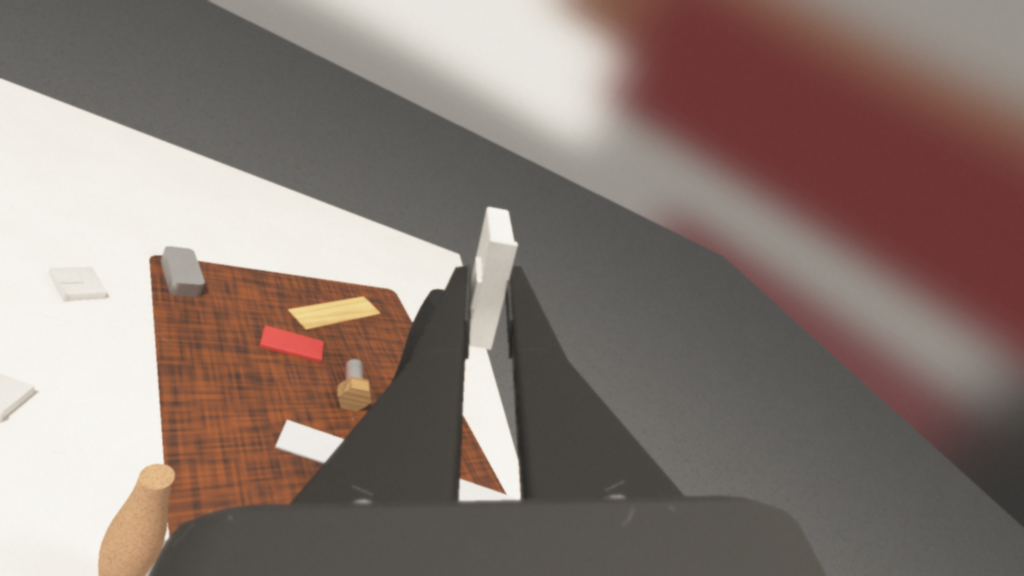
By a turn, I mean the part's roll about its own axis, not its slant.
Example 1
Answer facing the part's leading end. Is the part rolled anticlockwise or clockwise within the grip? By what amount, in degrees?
12 degrees anticlockwise
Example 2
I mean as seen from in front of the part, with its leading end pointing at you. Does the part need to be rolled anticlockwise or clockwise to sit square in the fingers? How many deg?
12 degrees clockwise
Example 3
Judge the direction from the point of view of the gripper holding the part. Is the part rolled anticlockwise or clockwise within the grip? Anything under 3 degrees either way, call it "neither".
Clockwise
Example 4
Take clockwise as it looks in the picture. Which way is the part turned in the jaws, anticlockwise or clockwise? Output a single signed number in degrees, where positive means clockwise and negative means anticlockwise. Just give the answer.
+12
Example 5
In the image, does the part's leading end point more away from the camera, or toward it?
Away
